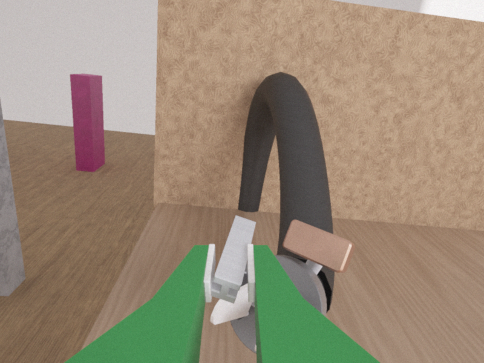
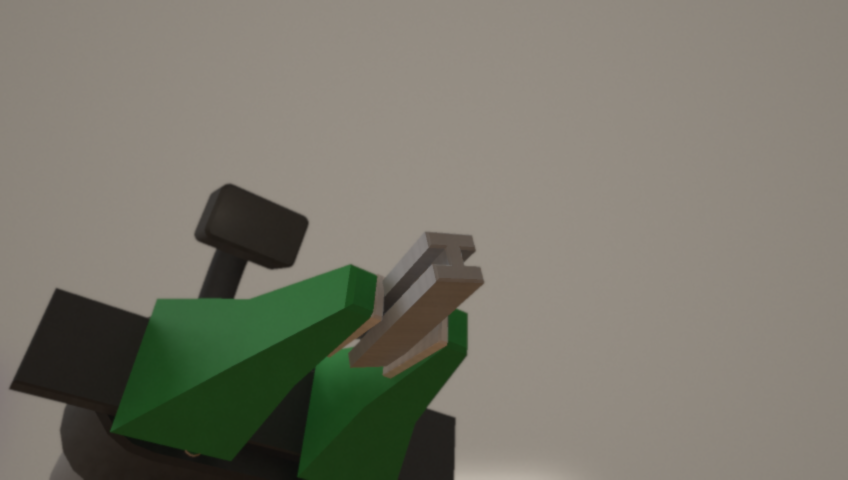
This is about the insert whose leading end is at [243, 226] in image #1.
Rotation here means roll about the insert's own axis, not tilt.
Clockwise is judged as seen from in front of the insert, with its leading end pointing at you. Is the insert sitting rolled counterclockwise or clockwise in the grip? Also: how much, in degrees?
counterclockwise, 16.4 deg

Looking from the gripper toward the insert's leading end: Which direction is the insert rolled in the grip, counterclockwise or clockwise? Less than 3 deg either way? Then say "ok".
clockwise

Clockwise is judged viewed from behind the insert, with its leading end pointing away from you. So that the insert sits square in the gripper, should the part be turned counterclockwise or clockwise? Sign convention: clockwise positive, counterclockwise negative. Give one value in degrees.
-16.4

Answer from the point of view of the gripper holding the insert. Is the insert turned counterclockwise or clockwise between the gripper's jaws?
clockwise
